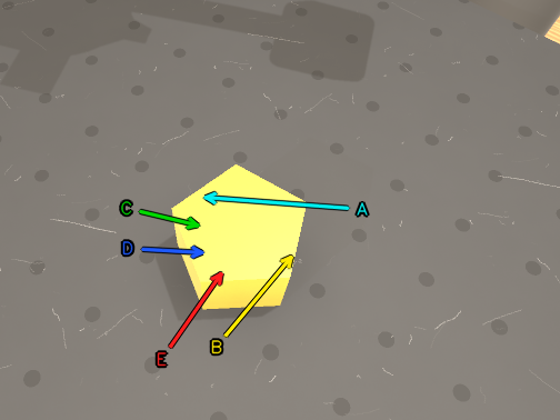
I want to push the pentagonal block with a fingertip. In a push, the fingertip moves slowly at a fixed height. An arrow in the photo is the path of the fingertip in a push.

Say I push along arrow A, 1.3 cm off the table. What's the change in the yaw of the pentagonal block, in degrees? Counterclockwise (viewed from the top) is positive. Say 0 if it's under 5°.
25
